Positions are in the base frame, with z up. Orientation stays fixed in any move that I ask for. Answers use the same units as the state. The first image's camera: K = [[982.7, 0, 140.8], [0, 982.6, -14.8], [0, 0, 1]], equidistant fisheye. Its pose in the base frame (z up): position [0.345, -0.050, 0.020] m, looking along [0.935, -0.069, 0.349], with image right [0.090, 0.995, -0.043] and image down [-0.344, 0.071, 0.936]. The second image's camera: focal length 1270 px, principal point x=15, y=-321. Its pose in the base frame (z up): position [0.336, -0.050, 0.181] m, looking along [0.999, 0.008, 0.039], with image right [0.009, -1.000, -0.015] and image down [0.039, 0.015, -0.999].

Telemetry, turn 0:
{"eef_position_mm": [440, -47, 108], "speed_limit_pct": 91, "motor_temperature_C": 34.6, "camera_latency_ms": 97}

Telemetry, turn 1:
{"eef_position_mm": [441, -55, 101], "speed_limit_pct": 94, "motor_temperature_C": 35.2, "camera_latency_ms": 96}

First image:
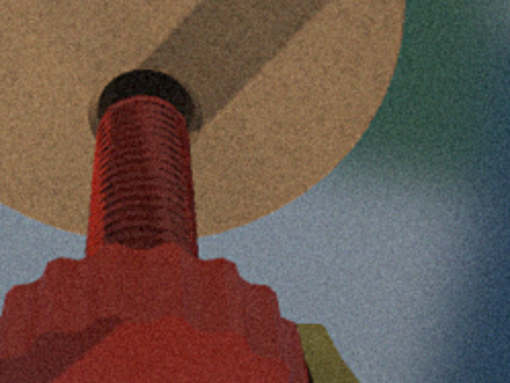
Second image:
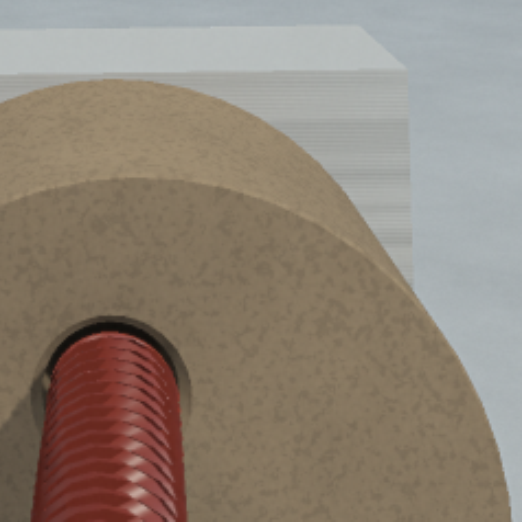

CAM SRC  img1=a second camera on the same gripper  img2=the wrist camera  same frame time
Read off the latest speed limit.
94%
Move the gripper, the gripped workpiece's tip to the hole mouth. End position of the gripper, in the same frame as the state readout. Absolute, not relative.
[444, -55, 99]
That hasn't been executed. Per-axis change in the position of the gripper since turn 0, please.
[1, -8, -7]
